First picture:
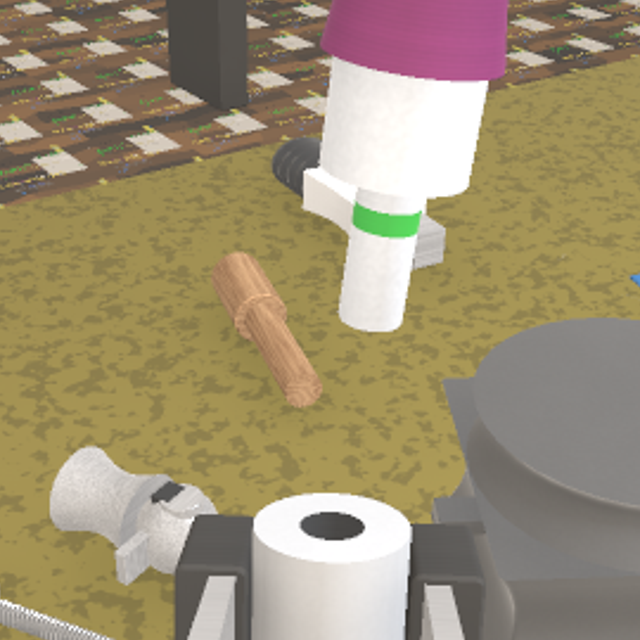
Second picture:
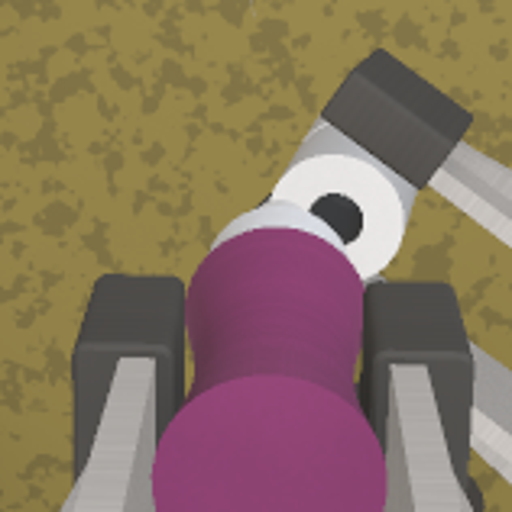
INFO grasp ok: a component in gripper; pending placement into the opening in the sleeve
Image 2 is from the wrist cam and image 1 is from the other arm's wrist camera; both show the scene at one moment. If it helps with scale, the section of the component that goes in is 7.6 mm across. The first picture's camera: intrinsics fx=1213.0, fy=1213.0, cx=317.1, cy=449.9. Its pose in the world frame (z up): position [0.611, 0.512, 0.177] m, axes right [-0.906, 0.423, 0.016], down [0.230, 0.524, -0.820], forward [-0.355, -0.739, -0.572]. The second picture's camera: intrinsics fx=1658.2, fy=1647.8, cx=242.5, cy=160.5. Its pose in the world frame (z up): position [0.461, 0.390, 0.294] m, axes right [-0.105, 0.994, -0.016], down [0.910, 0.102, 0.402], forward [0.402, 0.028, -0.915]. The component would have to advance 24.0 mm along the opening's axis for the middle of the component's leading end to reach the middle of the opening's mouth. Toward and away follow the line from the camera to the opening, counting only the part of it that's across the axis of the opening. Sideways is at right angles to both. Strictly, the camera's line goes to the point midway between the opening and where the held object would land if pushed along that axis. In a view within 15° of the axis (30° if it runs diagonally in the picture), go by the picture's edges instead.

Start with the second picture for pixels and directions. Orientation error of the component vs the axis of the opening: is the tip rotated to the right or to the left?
left
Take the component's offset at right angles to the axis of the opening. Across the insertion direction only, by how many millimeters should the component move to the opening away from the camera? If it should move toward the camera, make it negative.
+4.4 mm
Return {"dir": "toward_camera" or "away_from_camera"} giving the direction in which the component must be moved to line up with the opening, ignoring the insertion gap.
{"dir": "away_from_camera"}
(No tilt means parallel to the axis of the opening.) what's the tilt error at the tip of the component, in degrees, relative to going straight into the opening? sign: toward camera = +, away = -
-5°
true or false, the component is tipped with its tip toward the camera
false
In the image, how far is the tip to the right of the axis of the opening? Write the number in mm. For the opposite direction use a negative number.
-6.1
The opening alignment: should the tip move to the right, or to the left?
right
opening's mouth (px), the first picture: (332, 525)
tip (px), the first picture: (369, 319)
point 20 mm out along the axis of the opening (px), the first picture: (338, 368)
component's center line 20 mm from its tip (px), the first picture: (396, 152)
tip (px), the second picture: (280, 227)
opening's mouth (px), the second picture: (335, 220)
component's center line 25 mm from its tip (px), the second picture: (277, 296)
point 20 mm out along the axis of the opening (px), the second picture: (313, 268)
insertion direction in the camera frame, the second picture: [0.19, -0.28, 0.94]
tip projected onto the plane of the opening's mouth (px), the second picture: (309, 173)
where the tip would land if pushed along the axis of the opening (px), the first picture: (360, 503)
